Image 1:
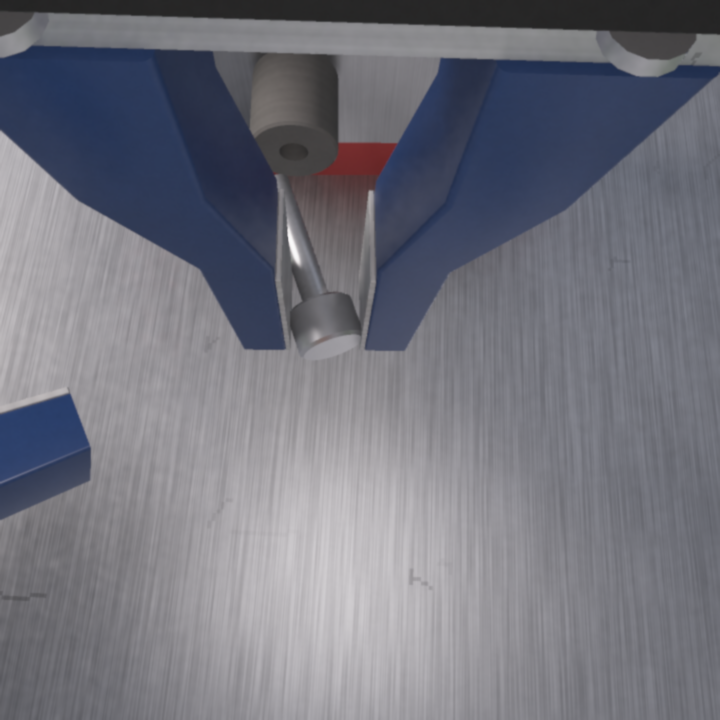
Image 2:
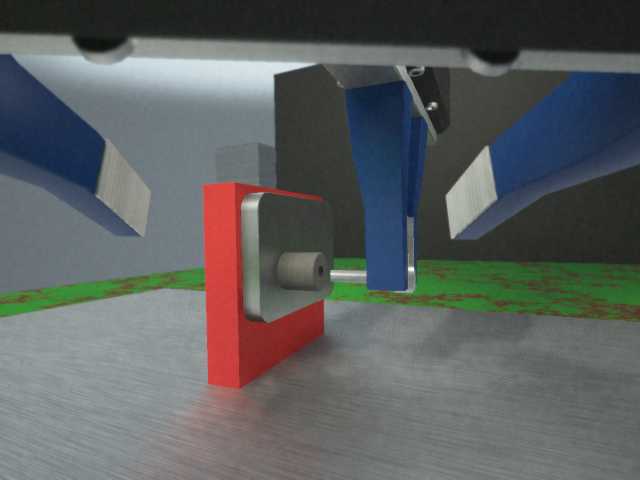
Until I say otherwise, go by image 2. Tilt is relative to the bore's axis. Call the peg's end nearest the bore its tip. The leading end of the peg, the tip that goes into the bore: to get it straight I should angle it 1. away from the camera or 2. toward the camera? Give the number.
1

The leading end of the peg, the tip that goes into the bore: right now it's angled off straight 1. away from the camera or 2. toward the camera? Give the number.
2

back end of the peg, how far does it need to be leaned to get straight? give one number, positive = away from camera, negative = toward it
-19°

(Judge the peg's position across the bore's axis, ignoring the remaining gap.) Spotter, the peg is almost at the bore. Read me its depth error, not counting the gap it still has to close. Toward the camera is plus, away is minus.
+3 mm

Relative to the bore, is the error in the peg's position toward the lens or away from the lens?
Toward the lens

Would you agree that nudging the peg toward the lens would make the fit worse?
Yes

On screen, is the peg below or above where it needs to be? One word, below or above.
below
